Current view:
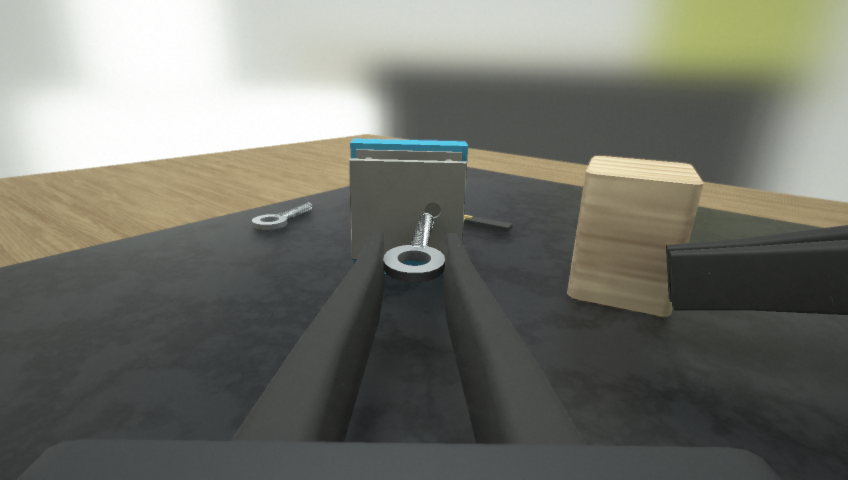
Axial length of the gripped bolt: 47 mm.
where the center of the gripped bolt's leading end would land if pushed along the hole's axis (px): x=426, y=218
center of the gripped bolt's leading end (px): x=426, y=219
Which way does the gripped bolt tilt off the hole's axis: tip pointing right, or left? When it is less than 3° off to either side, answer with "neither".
right
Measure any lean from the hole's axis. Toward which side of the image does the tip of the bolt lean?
Right
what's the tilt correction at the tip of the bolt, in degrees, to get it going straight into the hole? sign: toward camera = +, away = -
-3°
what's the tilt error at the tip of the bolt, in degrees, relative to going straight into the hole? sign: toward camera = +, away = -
+3°
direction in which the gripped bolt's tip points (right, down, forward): [0.11, -0.41, 0.90]
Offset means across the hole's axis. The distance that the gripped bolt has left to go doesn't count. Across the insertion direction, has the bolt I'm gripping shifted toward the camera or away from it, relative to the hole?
It has shifted away from the camera.
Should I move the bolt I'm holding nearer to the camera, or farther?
I should move it nearer.
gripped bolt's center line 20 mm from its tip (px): x=420, y=240
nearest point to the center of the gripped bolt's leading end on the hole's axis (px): x=432, y=211
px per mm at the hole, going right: 2.5
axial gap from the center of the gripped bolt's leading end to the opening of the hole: 1 mm
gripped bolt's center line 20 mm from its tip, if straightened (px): x=427, y=237
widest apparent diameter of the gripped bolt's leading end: 14 px
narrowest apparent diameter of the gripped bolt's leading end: 13 px
